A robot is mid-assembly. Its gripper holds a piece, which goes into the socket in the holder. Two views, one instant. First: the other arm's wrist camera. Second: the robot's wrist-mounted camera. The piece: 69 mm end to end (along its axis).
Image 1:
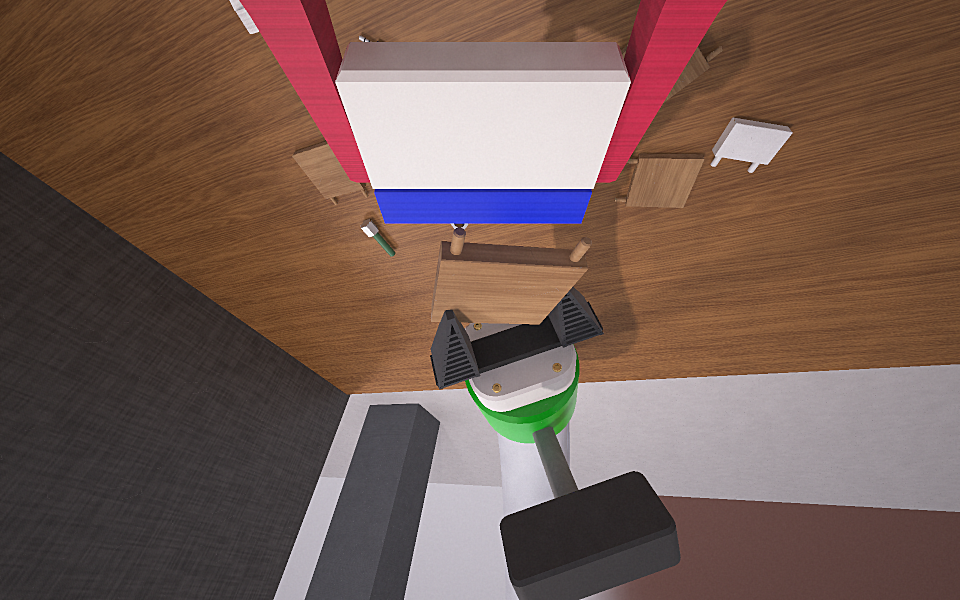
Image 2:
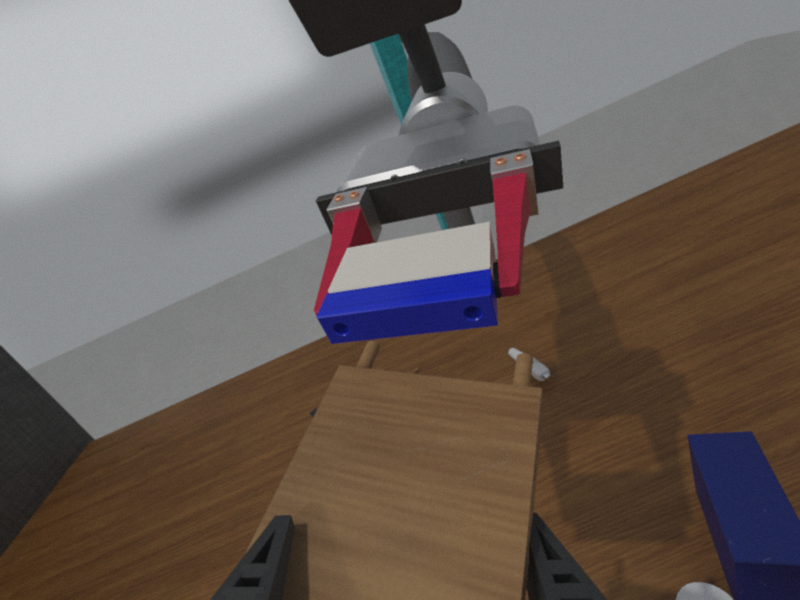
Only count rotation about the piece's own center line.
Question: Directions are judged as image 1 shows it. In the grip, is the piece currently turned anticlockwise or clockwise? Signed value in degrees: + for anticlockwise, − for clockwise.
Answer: -15
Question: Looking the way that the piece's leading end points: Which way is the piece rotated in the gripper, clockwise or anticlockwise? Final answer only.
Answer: anticlockwise
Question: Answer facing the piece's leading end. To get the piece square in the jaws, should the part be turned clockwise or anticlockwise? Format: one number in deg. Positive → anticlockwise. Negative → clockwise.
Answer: 15
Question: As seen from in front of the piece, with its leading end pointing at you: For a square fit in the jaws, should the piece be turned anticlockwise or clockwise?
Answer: anticlockwise
